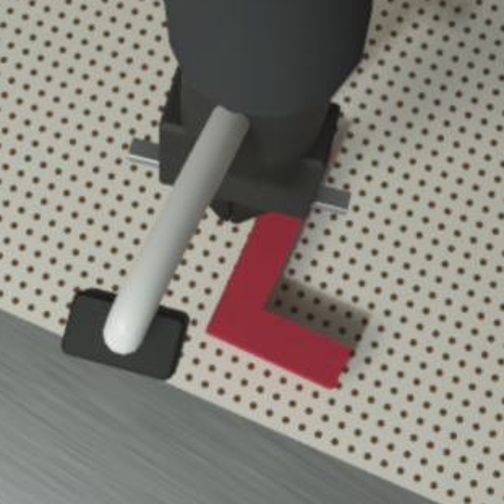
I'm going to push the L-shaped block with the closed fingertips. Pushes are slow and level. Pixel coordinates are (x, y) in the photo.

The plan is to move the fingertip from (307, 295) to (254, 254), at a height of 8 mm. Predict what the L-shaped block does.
It slides along with almost no turn.
